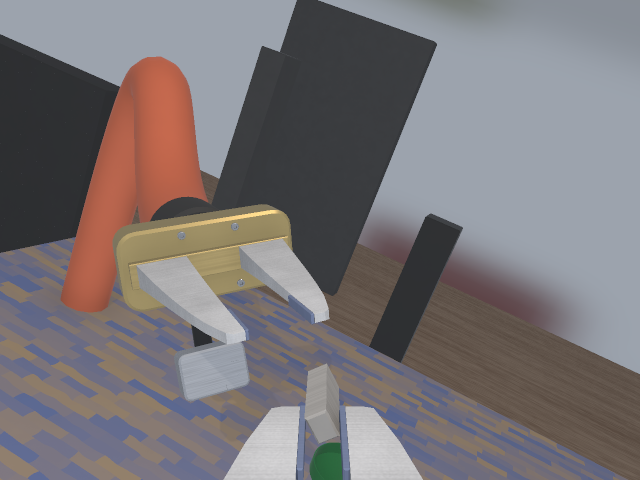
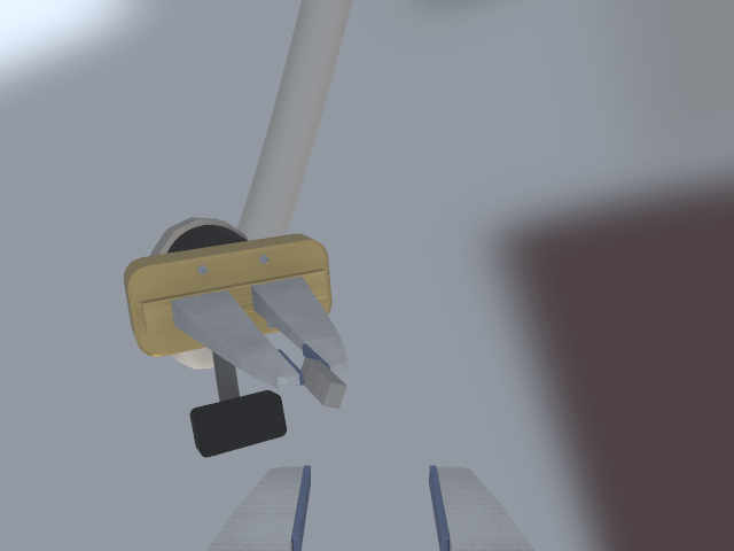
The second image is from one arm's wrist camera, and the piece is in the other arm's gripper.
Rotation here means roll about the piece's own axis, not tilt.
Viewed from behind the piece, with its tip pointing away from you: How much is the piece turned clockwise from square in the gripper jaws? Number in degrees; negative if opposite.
-25
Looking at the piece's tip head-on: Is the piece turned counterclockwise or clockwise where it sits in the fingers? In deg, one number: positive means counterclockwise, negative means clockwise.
-25
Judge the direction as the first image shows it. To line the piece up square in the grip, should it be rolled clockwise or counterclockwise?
clockwise
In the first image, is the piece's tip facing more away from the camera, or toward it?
away
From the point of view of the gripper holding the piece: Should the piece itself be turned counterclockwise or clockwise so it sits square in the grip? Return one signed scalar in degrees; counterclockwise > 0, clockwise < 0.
-25
